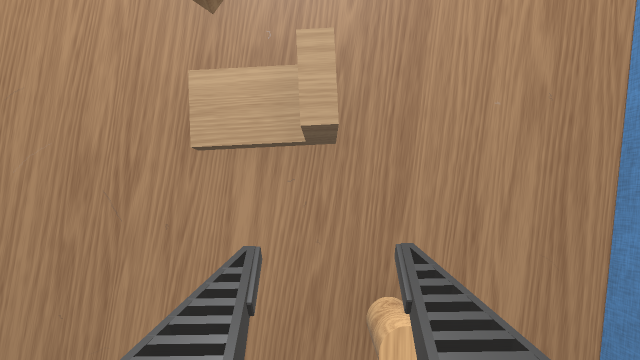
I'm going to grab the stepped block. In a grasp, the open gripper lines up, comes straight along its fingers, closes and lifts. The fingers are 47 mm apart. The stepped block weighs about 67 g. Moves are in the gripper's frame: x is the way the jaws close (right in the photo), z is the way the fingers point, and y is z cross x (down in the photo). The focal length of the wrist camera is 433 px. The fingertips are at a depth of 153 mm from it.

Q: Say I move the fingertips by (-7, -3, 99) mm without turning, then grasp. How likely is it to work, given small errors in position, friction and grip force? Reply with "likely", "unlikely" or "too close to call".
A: likely

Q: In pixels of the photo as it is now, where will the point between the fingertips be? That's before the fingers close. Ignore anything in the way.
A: (311, 110)

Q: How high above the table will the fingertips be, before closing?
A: 46 mm

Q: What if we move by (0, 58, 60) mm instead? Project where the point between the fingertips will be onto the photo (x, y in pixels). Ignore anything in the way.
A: (327, 245)

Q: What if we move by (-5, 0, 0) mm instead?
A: (312, 251)
